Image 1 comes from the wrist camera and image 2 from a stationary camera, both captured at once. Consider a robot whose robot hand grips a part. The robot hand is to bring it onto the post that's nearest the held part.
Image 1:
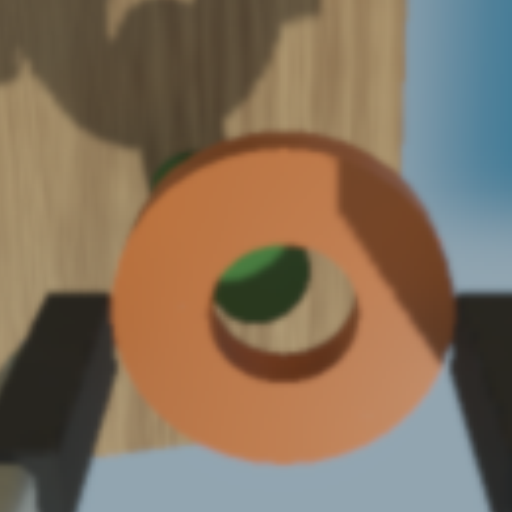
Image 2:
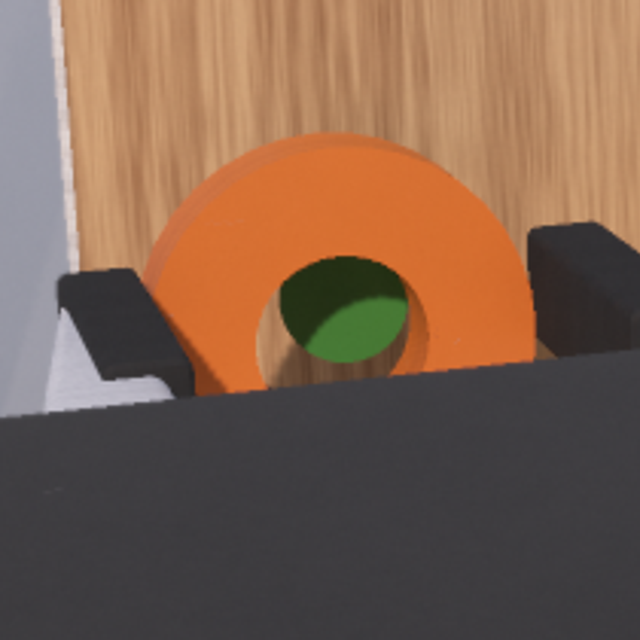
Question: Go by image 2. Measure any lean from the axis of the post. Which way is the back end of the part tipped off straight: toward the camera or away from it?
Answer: The back end is tipped toward the camera.
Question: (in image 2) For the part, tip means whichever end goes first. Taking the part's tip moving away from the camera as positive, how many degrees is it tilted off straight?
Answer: 7.4°
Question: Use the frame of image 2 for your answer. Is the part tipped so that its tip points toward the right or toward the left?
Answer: Its tip points toward the left.
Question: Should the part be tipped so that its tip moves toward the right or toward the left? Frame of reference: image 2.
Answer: Its tip should move toward the right.
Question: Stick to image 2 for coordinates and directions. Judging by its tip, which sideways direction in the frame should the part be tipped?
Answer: Right
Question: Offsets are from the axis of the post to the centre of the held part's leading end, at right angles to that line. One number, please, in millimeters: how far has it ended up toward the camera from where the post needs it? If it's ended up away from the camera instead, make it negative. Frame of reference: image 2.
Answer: -0.9 mm
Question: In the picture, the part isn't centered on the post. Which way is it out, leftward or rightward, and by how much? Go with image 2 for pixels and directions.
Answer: Leftward, 0.8 mm
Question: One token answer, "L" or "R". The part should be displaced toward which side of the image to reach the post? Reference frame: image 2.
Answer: R
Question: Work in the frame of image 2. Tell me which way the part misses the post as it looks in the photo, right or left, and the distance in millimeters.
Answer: Left, 0.8 millimeters
